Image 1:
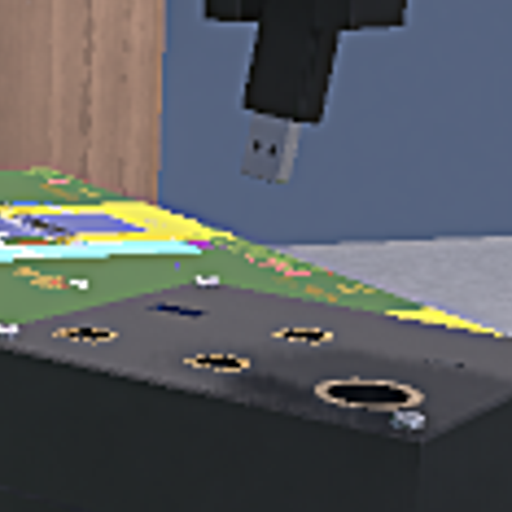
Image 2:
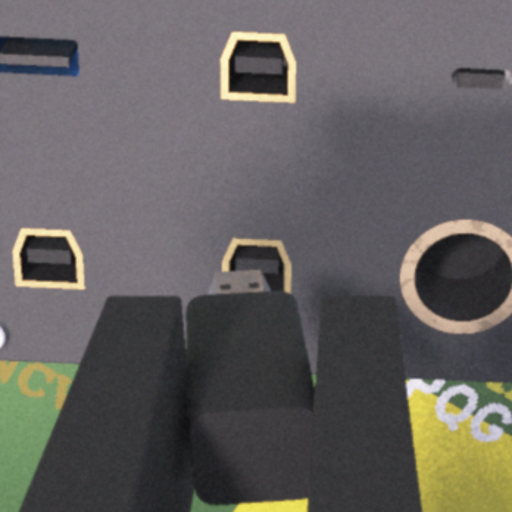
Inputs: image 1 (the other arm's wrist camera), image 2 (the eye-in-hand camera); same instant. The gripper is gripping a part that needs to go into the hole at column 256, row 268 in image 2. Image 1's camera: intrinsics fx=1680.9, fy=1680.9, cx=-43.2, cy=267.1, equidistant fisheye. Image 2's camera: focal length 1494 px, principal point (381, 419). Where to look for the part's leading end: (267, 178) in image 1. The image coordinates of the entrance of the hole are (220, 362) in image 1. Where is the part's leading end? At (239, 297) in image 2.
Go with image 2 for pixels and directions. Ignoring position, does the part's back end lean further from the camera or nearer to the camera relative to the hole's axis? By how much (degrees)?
8° nearer
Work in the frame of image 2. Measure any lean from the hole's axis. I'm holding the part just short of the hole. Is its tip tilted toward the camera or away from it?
Away from the camera.
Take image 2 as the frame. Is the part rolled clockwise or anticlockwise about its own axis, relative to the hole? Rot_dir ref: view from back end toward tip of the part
Anticlockwise
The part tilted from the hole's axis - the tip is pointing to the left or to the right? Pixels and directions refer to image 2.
Left
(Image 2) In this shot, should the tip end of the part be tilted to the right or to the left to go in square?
It should be tilted to the right.
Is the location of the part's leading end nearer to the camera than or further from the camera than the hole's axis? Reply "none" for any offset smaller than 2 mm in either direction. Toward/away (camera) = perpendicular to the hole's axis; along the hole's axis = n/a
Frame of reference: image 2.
Nearer
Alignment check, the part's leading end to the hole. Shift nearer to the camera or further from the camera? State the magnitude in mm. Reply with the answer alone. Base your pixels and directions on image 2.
13 mm further
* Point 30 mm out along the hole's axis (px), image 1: (229, 202)
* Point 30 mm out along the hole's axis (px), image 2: (241, 372)
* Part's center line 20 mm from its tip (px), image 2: (246, 360)
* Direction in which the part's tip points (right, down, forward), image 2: [-0.12, -0.43, 0.89]
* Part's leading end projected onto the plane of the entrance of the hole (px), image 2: (257, 188)
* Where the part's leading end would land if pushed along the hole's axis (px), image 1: (257, 350)
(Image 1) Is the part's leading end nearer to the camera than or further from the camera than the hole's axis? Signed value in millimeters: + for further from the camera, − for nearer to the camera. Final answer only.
+11
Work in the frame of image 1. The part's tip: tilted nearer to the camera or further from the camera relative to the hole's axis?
Nearer
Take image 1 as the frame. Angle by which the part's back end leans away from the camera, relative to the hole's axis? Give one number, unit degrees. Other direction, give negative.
+3
